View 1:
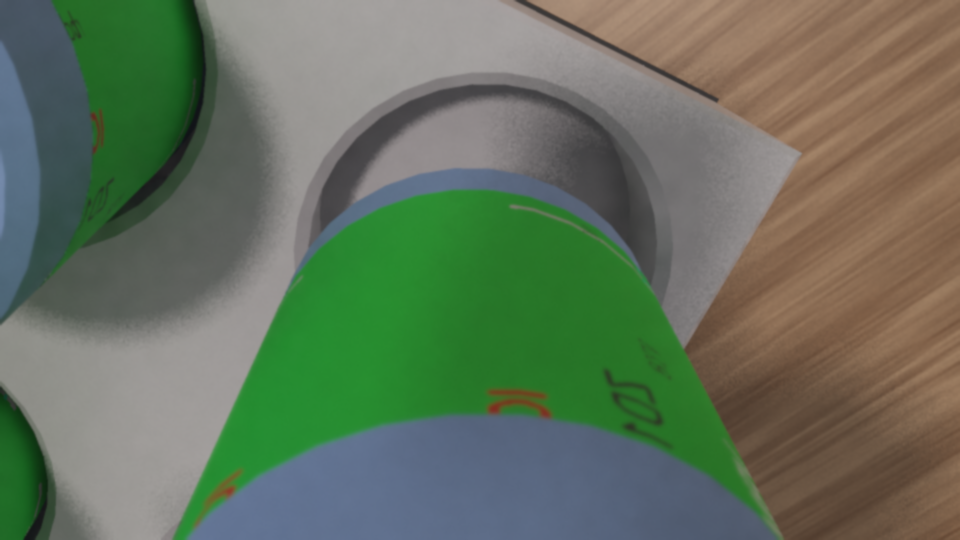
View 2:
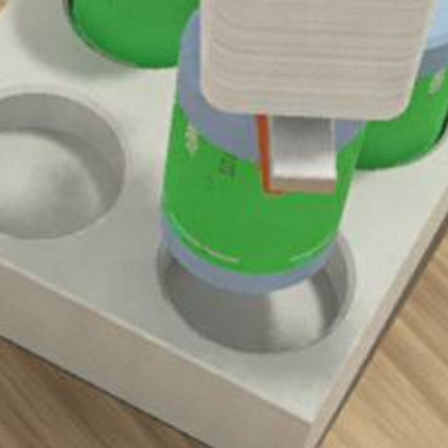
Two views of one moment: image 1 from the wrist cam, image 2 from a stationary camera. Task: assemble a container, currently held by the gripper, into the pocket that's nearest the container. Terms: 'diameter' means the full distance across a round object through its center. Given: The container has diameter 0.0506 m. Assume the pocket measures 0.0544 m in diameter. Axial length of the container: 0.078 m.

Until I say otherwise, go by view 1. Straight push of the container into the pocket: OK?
Not yet. Swing the container's tail end 2.8 deg right, pivoting on its leading end. Move the container 4.5 mm right and 4.0 mm towards the camera. Then push it straight in.
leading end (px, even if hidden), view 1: (469, 344)
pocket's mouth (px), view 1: (485, 263)
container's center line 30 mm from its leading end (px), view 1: (472, 468)
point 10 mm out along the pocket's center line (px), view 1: (491, 287)
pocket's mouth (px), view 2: (256, 268)
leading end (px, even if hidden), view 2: (247, 223)
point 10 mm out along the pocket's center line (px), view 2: (260, 251)
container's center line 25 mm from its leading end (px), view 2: (257, 171)
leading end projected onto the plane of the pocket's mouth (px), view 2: (240, 256)
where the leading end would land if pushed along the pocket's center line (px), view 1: (461, 292)
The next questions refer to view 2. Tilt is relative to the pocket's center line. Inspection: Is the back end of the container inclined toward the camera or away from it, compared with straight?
The back end is inclined 2.7° away from the camera.
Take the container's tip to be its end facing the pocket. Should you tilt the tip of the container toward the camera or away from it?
away
